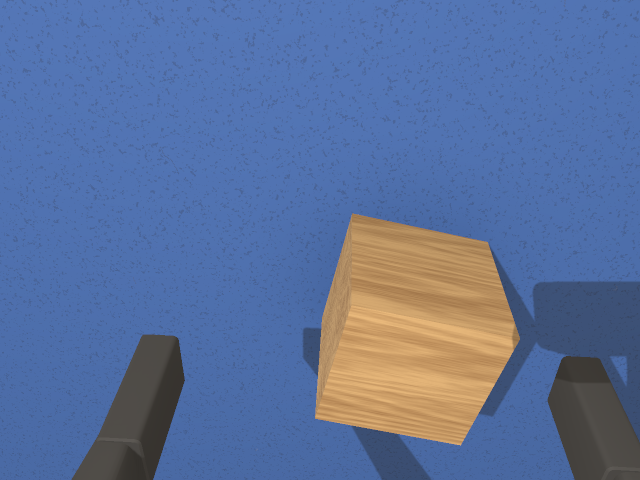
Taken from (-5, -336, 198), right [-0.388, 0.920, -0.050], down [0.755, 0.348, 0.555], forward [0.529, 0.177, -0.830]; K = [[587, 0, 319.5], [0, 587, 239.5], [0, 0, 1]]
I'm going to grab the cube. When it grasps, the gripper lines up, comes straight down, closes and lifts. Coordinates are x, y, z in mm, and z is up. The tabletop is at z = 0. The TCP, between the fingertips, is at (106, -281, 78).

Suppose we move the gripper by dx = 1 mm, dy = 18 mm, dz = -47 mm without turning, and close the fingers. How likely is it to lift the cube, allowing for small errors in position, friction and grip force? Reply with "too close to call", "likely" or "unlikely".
likely

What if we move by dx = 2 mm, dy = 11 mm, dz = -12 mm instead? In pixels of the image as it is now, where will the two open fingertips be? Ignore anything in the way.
(225, 346) and (569, 364)

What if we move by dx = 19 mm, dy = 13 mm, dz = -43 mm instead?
(231, 318) and (520, 333)

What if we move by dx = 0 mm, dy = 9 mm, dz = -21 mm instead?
(224, 320) and (558, 337)

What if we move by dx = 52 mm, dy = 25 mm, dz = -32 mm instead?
(228, 407) and (503, 422)

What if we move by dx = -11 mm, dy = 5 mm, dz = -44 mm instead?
(238, 249) and (550, 263)

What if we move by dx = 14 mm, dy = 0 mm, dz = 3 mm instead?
(166, 398) and (526, 418)
